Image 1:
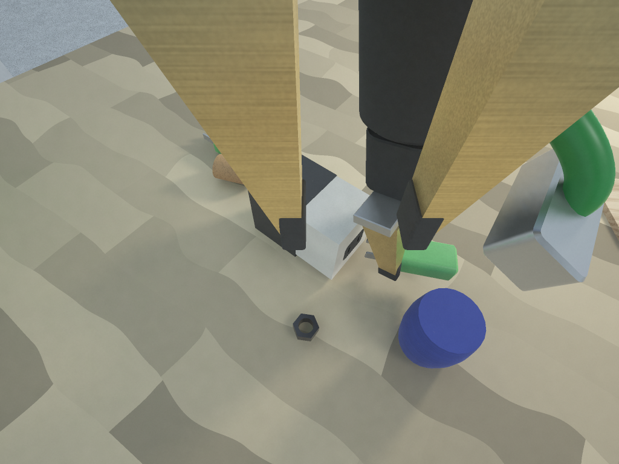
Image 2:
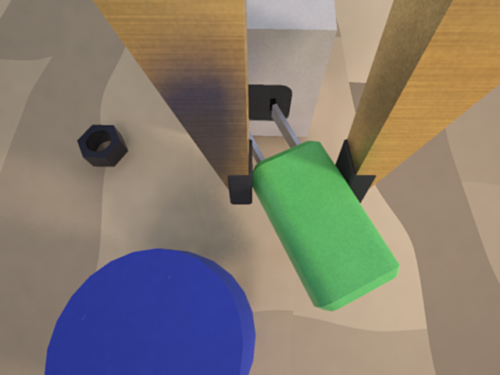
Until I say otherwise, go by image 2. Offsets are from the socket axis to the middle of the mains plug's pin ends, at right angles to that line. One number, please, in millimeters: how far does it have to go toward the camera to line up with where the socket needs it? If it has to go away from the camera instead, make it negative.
-5 mm
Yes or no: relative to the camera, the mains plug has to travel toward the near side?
No
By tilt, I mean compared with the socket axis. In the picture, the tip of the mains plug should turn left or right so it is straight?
right
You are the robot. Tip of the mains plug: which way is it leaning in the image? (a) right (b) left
b
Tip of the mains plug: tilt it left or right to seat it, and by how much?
Right by 28°
